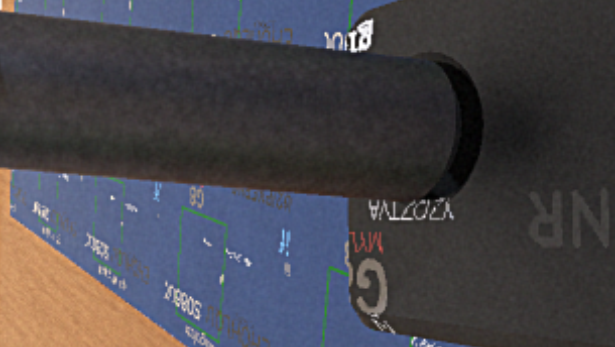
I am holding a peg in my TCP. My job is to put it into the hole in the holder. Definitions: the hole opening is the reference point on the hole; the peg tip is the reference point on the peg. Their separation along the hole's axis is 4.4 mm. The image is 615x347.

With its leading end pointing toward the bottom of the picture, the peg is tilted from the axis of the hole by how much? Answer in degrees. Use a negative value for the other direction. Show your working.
Leading end at (428, 133)
30 mm back along its center line: (145, 104)
If it were straight, that would be at (165, 124)
The difference has a component of 19.8 px toward the top of the picture
At about 10.73 px/mm, that's 19.8 / 10.73 = 1.8 mm
Its rear end leans asin(1.8 / 30) = 3° that way, so its leading end points toward the bottom of the picture
Answer: 3
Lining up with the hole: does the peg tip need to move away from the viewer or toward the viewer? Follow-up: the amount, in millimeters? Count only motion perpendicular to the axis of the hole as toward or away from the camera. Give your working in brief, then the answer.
Leading end at (428, 133), hole at (421, 131)
Gap along the axis ≈ 4.4 mm
Pushed straight in, it lands at (462, 134)
Its miss has a component of 40.5 px toward the viewer
Scale that way ≈ 6.93 px/mm
Offset = 40.5 / 6.93 = 5.8 mm
Answer: away, 5.8 mm
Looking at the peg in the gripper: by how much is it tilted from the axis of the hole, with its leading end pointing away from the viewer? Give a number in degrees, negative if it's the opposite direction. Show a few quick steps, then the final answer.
Leading end at (428, 133)
30 mm back along its center line: (145, 104)
If it were straight, that would be at (165, 124)
The difference has a component of 26.2 px away from the viewer
At about 4.76 px/mm, that's 26.2 / 4.76 = 5.5 mm
Its rear end leans asin(5.5 / 30) = 11° that way, so its leading end points toward the viewer
Answer: -11
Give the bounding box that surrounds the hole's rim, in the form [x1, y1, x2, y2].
[375, 60, 475, 200]
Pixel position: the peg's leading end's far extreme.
(399, 132)
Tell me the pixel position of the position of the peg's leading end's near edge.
(460, 133)
